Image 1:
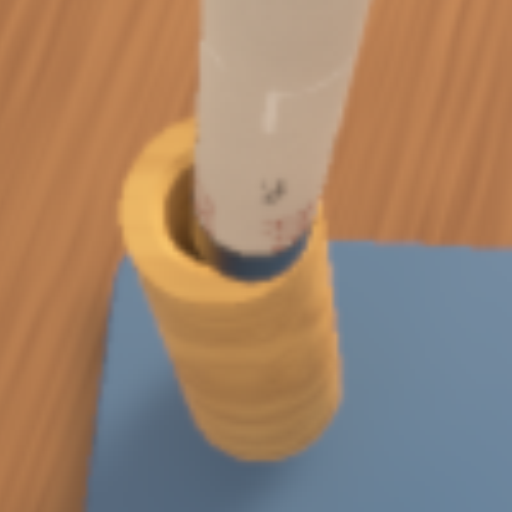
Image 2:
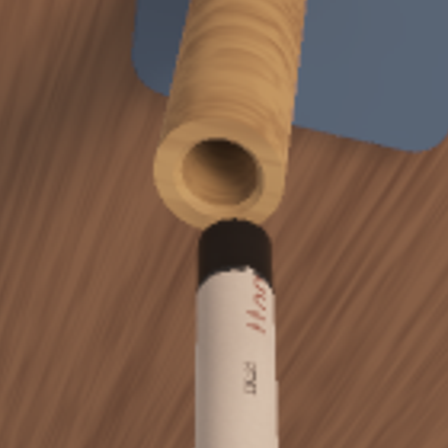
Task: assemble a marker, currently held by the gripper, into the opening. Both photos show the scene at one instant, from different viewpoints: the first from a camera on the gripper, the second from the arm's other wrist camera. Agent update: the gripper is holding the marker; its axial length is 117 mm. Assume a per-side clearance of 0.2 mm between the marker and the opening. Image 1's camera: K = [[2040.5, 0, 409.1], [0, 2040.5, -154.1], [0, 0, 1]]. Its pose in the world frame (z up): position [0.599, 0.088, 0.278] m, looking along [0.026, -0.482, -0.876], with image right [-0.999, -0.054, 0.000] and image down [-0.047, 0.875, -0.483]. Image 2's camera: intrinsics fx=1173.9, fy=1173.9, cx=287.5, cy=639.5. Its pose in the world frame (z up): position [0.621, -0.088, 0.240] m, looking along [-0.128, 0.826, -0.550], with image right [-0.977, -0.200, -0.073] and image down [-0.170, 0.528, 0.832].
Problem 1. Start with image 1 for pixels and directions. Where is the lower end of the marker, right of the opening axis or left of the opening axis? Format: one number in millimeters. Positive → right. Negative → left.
2.4

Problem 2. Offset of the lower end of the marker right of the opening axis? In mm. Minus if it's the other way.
2.4

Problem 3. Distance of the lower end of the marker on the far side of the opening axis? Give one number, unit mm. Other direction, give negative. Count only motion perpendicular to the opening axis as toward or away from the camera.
-5.6

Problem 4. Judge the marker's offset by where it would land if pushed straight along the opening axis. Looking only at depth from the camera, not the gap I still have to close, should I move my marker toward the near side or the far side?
Toward the far side.

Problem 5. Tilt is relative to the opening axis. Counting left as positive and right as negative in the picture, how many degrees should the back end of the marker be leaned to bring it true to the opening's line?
5.2°

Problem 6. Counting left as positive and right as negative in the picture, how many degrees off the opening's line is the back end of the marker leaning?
-5.2°

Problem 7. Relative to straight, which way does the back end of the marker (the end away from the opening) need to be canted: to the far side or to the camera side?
Far side

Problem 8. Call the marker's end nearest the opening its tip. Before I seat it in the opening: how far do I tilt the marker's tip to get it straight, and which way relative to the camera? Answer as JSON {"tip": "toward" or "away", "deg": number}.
{"tip": "toward", "deg": 4.7}
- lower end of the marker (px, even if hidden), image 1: (251, 226)
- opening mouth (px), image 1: (221, 206)
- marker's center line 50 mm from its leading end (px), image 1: (279, 43)
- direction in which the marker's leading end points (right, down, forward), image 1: [-0.11, 0.43, 0.90]
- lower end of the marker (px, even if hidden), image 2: (234, 243)
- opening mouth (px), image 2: (219, 178)
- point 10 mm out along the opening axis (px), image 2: (211, 220)
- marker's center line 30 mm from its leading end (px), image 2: (235, 397)
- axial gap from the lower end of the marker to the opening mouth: 8.2 mm
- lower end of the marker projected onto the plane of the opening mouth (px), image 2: (239, 209)
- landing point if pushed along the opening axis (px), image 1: (257, 253)

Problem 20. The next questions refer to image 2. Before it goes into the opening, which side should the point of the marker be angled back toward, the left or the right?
It should be angled back toward the right.
